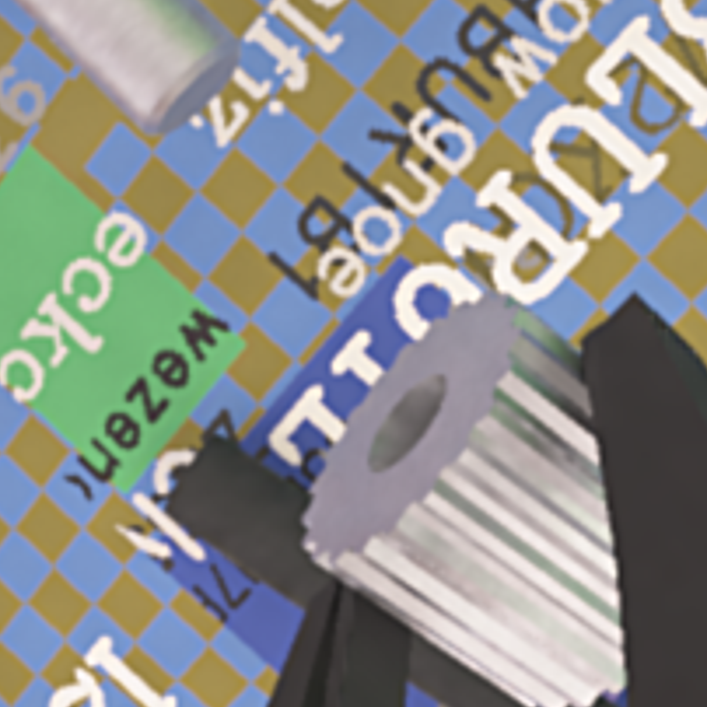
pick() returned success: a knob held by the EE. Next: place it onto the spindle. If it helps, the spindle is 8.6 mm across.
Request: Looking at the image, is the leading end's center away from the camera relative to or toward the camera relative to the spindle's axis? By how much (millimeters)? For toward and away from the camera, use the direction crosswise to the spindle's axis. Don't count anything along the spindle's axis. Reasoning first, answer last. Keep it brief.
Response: Leading end at (406, 422), spindle at (199, 94)
Gap along the axis ≈ 24.6 mm
Pushed straight on, it lands at (177, 188)
Its miss has a component of 51.3 px away from the camera
Scale that way ≈ 3.31 px/mm
Offset = 51.3 / 3.31 = 15.5 mm
So: 15.5 mm away
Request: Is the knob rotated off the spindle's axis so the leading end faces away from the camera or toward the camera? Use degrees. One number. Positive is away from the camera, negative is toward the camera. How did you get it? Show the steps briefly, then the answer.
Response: If it were straight, the knob would be seen about 90° from end-on
It's seen about 110° from end-on
Its rear end leans 110 - 90 = 20° away from the camera, so its leading end points toward the camera
So: -20
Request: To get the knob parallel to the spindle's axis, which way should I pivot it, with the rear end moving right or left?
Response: Left
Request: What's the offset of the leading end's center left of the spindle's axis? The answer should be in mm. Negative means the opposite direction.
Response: 5.7
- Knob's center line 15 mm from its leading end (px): (552, 531)
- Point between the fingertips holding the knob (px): (493, 469)
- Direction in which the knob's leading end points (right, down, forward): [-0.73, -0.54, -0.41]
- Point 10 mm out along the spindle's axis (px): (306, 201)
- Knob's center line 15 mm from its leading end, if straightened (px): (548, 567)
